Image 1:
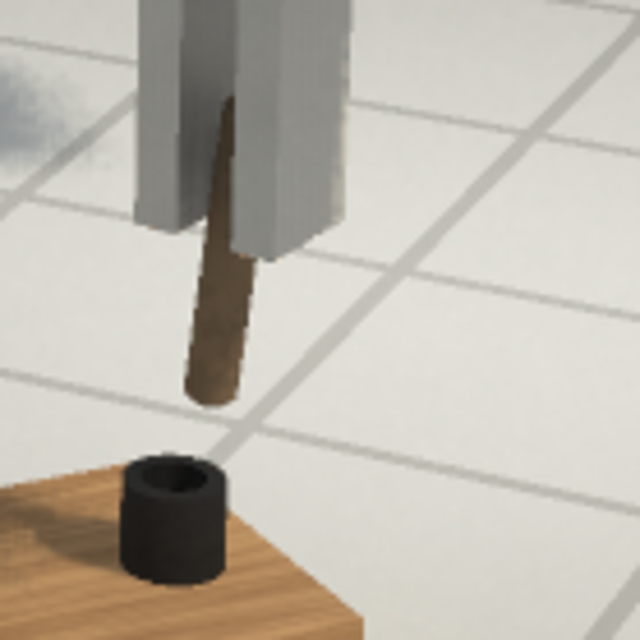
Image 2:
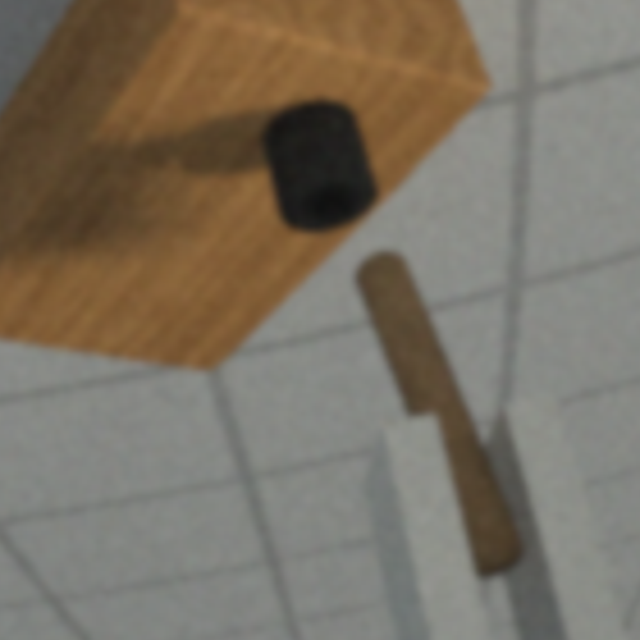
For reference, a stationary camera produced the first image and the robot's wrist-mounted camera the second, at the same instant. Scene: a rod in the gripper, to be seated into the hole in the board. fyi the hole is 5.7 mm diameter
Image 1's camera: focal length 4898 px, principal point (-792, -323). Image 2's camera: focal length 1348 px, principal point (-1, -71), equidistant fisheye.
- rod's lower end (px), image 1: (209, 399)
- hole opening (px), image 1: (174, 477)
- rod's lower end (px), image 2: (376, 261)
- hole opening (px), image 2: (328, 203)
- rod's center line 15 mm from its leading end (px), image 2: (438, 415)
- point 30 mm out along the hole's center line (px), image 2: (404, 517)
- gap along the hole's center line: 7.6 mm
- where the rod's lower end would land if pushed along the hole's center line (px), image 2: (357, 190)
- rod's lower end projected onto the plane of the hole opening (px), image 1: (207, 479)
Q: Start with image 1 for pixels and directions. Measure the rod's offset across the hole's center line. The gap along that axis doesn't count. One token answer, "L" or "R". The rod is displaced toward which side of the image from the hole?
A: R
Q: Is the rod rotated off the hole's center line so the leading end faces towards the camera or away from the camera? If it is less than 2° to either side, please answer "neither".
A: away
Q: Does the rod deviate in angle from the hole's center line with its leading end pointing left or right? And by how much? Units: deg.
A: 6° left
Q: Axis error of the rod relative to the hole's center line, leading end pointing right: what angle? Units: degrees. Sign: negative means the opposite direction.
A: -6
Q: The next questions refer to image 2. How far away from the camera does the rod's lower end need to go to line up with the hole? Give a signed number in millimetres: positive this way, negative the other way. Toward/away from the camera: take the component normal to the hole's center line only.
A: 0.7
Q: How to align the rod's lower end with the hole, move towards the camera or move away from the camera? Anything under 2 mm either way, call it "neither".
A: neither
